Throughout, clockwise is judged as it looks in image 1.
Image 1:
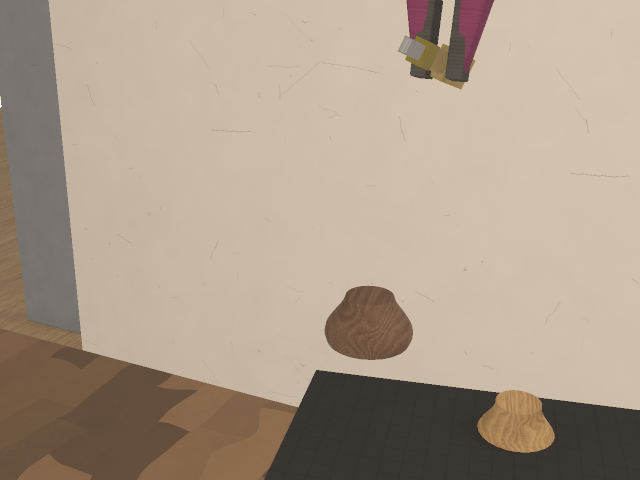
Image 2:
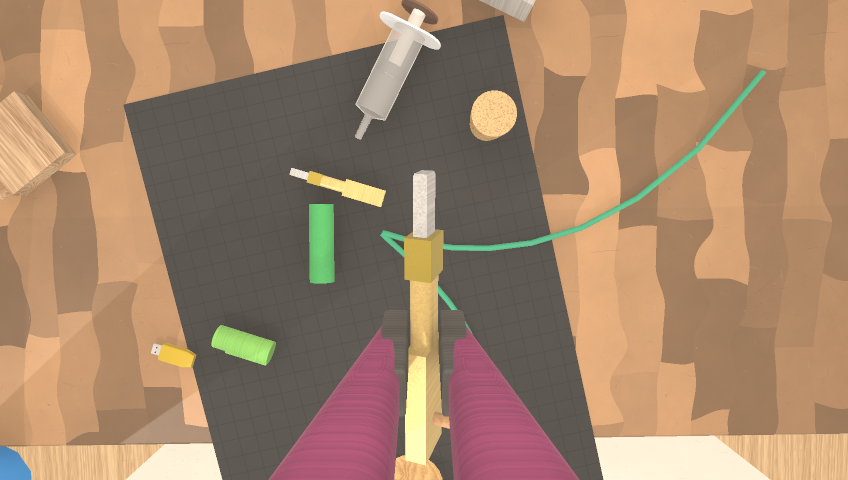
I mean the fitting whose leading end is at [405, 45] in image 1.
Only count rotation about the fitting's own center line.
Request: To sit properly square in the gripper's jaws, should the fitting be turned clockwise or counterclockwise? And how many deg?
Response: counterclockwise, 20 degrees
